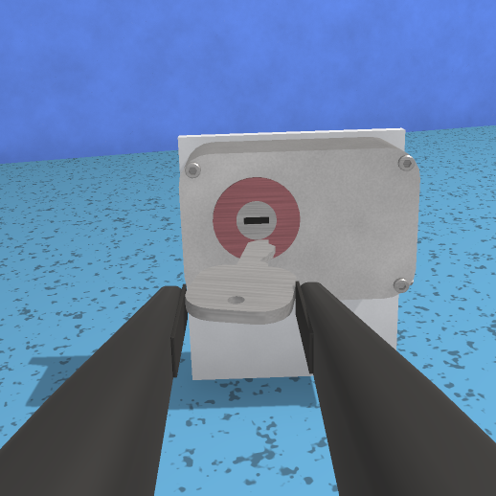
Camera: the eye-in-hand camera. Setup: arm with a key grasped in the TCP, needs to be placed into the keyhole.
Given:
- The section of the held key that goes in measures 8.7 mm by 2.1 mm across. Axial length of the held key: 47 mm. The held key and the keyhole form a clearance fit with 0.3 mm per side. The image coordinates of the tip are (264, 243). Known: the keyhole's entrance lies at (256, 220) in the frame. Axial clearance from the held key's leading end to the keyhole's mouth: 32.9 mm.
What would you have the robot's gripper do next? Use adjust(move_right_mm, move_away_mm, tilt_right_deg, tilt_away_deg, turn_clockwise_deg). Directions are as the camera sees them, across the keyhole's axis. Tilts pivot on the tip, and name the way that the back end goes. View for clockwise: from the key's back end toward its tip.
adjust(-1.5, 3.0, 12, 1, -1)
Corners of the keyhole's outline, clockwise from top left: (243, 217), (269, 216), (269, 223), (243, 224)
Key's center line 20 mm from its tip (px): (252, 269)
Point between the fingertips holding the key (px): (241, 299)
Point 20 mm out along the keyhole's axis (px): (258, 238)
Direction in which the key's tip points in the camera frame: [0.20, -0.25, 0.95]
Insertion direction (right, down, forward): [-0.01, -0.24, 0.97]
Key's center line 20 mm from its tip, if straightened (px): (268, 268)
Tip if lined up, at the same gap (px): (260, 252)
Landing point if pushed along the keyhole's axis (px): (259, 212)
